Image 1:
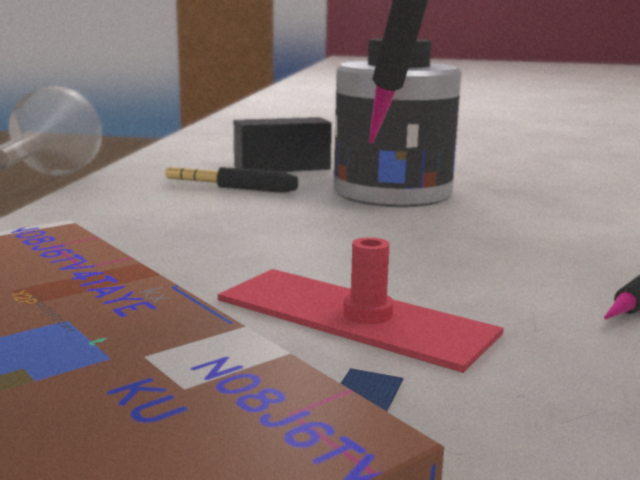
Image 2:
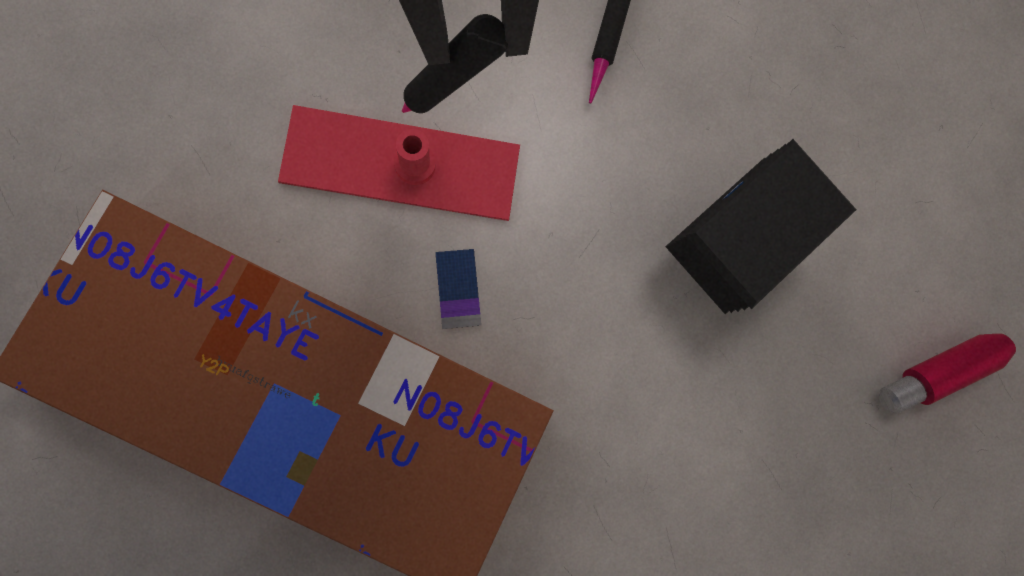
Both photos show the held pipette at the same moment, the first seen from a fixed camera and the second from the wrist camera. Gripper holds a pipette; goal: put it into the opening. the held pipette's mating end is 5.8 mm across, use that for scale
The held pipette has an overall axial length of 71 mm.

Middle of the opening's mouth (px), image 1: [371, 242]
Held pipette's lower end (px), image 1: [371, 142]
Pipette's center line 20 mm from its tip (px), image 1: [389, 75]
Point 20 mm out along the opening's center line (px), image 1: [373, 175]
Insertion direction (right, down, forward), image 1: [-0.02, 0.95, 0.31]
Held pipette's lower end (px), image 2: [403, 110]
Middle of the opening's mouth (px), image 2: [412, 144]
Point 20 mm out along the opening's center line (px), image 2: [409, 122]
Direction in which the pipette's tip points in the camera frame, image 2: [-0.38, -0.04, 0.92]
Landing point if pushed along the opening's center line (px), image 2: [408, 145]
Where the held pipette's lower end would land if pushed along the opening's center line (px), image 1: [367, 242]
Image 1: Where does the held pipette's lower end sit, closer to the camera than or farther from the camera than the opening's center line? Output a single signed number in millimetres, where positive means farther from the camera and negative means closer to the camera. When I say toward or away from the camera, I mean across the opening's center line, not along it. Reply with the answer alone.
0.3
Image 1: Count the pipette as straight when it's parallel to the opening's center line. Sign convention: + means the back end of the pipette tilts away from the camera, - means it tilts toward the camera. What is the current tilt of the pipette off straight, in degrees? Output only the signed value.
-15
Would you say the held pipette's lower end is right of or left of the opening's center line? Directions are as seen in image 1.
Left
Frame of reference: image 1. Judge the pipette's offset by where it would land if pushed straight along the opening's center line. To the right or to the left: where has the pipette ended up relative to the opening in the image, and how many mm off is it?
To the left, 1.2 mm
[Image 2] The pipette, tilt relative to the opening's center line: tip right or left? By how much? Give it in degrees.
15° left
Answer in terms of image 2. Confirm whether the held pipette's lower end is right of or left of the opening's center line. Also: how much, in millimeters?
1.2 mm left
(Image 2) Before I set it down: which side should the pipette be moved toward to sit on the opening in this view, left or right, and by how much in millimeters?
Right, 1.2 millimeters
